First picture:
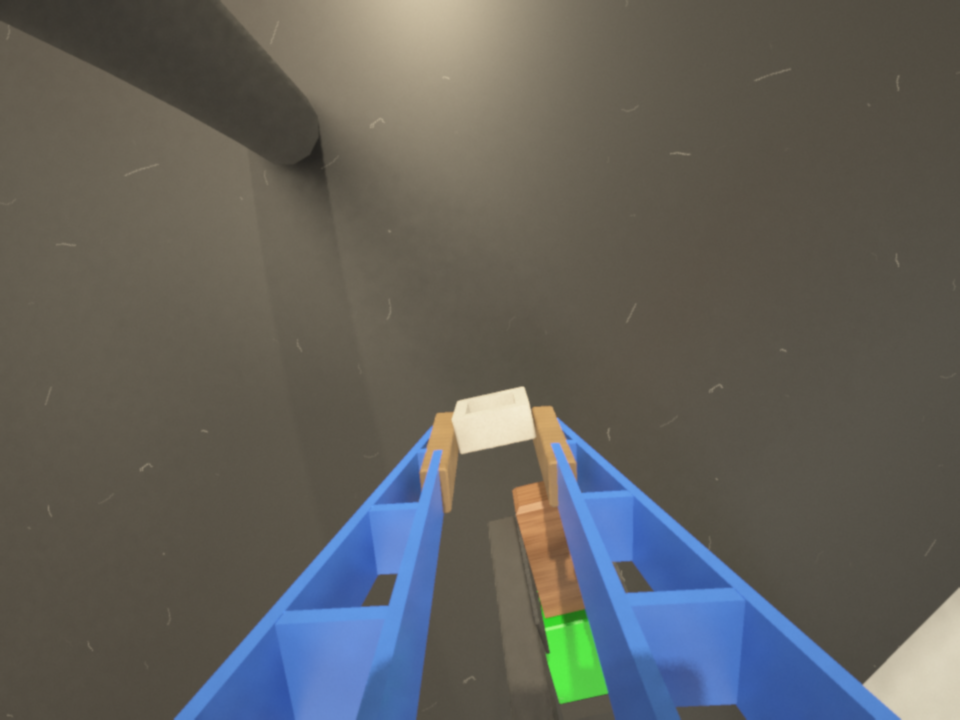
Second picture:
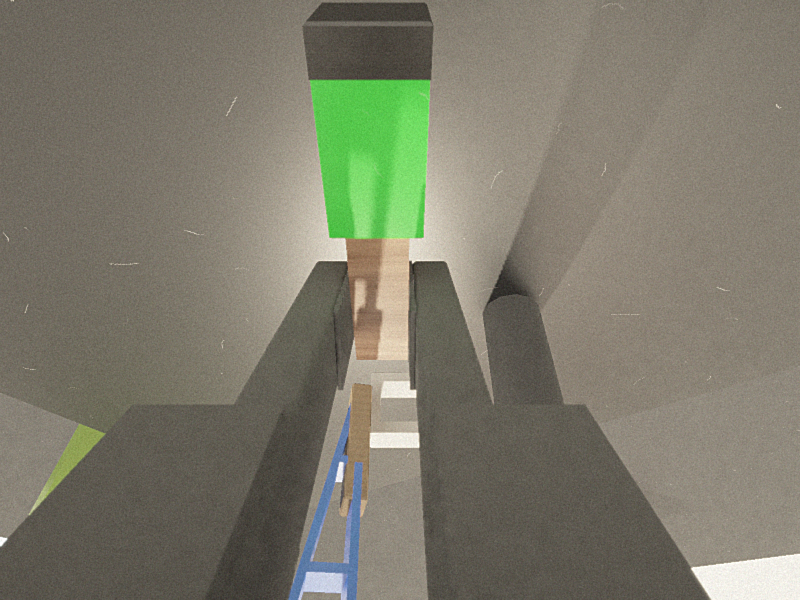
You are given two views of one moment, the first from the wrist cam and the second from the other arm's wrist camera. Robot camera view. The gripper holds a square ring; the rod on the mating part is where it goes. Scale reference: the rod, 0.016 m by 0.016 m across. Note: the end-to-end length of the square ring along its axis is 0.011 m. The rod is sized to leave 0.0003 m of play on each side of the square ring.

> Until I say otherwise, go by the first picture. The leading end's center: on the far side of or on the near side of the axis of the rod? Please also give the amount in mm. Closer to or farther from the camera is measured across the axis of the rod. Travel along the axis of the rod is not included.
Near side, 2.1 mm
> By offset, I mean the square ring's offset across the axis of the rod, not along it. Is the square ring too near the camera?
Yes
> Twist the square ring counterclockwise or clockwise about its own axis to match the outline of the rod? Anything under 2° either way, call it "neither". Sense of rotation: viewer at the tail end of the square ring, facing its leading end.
neither
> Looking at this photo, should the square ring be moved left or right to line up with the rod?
It should be moved right.
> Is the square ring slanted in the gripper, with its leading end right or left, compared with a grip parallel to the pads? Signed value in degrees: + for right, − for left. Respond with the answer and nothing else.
9
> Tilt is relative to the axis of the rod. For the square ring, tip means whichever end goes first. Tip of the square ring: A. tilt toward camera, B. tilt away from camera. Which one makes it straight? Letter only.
B
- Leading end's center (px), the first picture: [497, 433]
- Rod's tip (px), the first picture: [534, 492]
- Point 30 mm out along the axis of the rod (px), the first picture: [514, 417]
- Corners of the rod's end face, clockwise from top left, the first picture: [516, 487], [548, 479], [554, 498], [519, 506]
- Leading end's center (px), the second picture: [403, 400]
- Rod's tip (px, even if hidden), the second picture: [382, 345]
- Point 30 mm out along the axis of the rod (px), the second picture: [384, 400]
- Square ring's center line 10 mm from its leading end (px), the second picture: [402, 414]
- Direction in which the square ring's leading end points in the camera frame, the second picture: [0.03, -0.69, -0.73]
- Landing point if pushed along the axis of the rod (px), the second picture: [403, 350]
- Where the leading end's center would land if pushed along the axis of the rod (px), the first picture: [516, 500]
